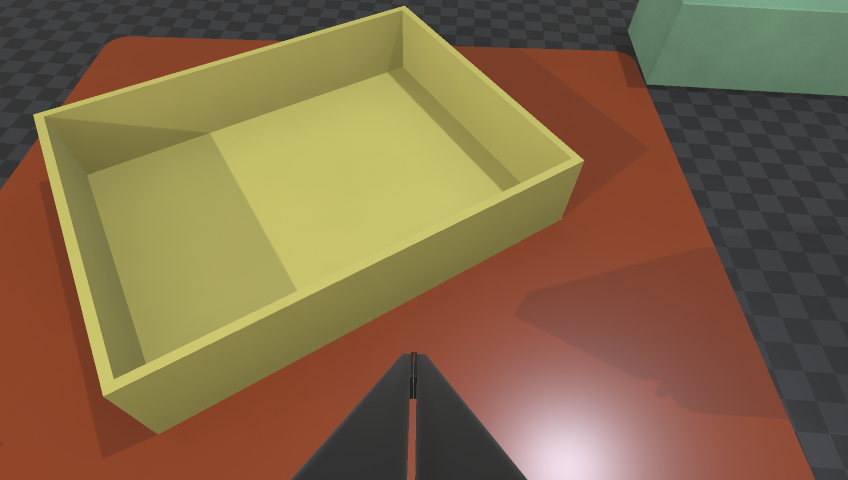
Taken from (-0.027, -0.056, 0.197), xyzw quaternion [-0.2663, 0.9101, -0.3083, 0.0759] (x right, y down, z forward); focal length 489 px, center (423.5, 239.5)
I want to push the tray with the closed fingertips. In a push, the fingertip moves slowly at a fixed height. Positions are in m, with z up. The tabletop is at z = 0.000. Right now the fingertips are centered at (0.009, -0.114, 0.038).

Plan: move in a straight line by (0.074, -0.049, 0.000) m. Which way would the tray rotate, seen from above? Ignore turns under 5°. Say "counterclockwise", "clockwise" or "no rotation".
no rotation
